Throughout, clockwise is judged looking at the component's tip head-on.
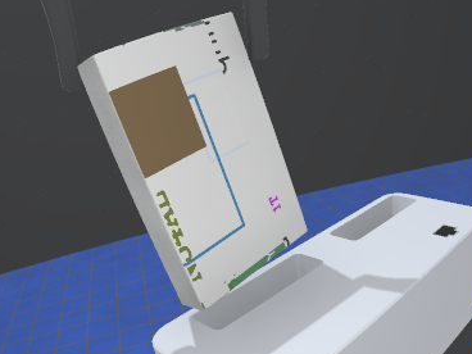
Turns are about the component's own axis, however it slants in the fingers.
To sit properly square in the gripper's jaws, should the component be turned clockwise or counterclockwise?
Counterclockwise
